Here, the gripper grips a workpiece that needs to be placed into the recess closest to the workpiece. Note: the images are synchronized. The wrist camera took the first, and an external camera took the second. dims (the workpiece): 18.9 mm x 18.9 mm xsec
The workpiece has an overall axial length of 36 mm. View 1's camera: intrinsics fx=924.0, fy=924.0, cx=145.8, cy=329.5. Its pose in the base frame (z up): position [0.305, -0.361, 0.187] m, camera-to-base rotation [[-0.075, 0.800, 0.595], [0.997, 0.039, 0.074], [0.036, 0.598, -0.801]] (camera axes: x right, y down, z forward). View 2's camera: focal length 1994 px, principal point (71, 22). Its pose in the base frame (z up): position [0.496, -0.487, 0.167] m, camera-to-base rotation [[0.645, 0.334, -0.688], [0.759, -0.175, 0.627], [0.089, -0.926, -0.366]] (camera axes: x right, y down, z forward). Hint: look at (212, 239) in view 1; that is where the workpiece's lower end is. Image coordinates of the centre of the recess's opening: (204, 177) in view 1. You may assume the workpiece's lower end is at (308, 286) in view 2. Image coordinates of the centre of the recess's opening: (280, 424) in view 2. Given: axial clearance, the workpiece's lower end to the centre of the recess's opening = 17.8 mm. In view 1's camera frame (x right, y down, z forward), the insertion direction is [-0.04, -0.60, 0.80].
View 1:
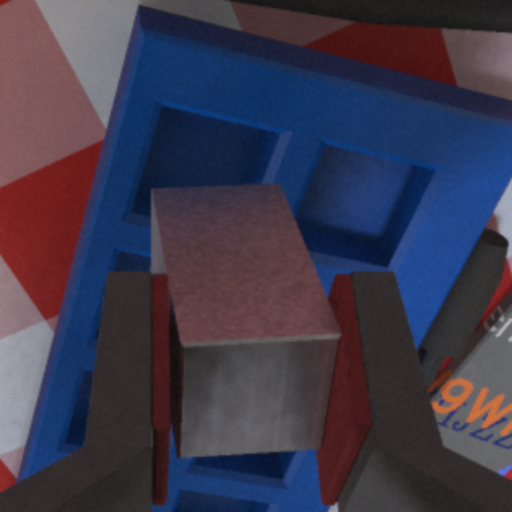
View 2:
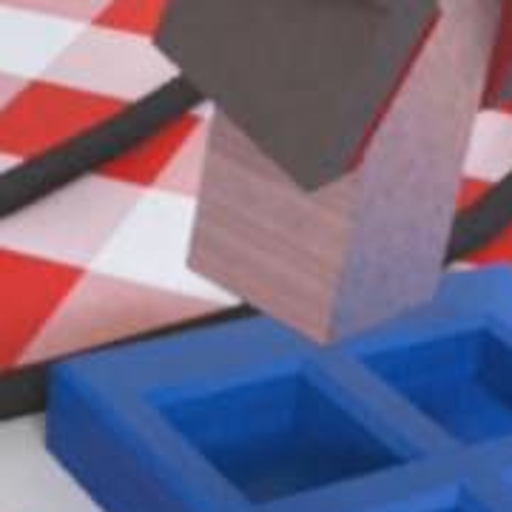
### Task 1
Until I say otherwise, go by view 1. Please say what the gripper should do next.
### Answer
Tilt the workpiece's tail end 3° left, pivoting on its tip. Twist it 15° clockwise, as seen from its tail end. Shift the workpiece 1 mm right and 1 mm toward the camera. Then slide it straight in.
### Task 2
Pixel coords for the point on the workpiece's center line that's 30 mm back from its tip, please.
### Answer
(246, 366)
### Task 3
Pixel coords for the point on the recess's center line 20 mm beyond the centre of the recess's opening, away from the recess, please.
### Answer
(216, 240)
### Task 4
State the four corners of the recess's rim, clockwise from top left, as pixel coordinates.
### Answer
(162, 108), (281, 137), (242, 240), (131, 216)
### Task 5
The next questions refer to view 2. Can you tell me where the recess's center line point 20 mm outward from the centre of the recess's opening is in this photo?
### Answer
(304, 262)
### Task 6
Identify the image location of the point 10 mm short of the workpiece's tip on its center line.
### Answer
(326, 200)
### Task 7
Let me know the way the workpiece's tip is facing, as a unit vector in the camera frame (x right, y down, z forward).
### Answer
[-0.14, 0.93, 0.34]
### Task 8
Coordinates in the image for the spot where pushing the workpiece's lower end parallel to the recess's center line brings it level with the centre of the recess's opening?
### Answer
(286, 430)
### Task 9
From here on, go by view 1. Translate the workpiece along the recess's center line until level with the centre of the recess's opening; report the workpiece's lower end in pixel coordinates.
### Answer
(202, 184)
